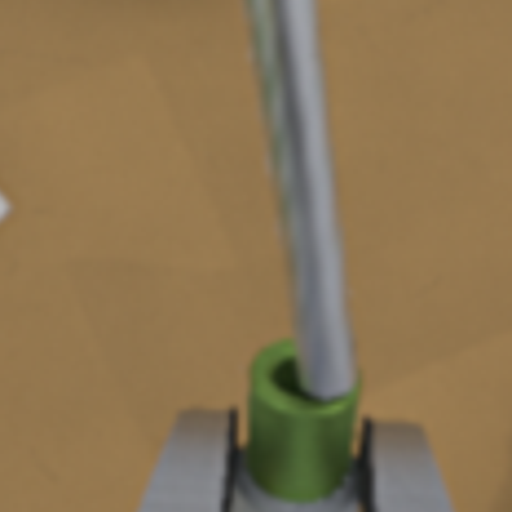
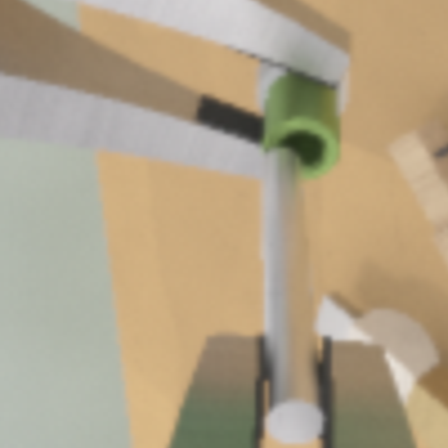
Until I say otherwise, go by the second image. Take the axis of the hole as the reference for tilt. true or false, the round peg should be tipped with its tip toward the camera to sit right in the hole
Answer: true
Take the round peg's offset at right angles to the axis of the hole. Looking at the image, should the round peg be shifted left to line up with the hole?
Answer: No
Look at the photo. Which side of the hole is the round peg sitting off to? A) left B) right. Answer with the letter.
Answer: A
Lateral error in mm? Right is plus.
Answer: -3.2 mm
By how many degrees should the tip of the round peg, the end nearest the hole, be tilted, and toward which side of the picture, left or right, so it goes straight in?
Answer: 3° to the right
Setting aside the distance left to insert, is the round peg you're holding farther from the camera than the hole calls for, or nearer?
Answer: Farther
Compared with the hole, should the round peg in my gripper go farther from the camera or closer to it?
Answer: It should go closer to the camera.
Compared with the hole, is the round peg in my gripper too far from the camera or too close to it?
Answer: It's too far from the camera.
